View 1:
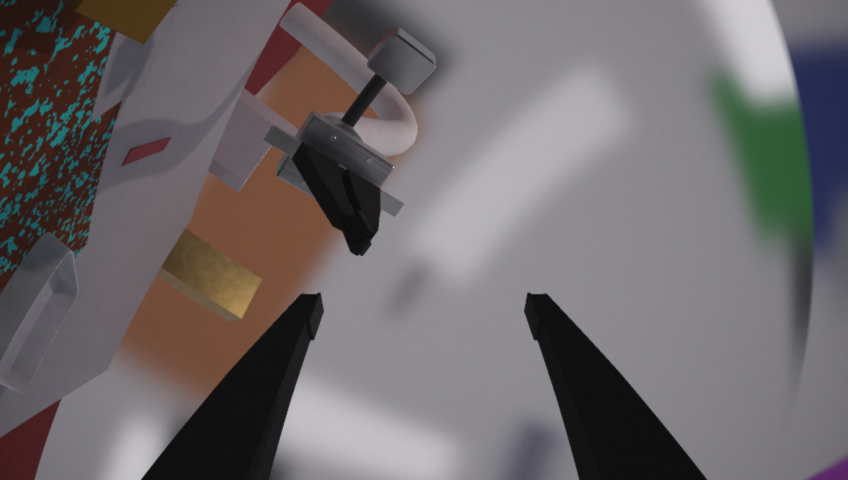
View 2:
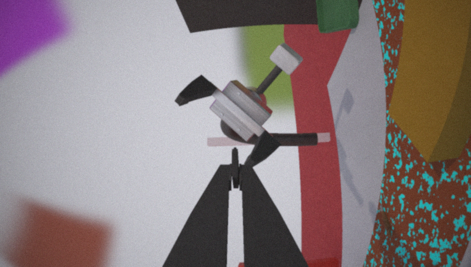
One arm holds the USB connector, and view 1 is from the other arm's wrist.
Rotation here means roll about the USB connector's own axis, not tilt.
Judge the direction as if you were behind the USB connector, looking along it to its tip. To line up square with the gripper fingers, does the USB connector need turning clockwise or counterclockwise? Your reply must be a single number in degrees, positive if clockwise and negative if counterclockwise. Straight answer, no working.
3.5
